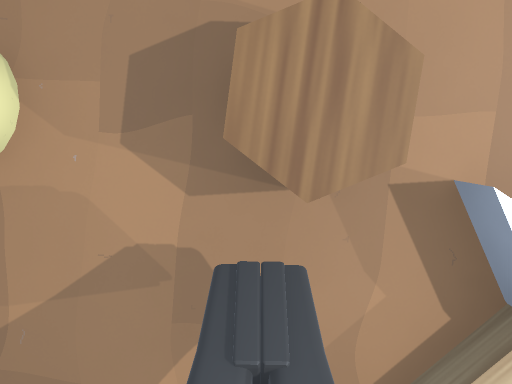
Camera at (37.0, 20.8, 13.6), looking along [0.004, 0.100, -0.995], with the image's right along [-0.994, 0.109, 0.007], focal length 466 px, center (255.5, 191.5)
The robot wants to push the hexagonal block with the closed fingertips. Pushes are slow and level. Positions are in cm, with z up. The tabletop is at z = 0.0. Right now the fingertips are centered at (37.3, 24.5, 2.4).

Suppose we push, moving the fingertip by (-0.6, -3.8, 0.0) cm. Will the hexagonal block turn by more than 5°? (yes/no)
yes

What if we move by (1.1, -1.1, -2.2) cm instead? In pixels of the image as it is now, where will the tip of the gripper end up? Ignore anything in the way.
(217, 238)

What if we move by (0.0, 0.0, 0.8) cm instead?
(259, 308)
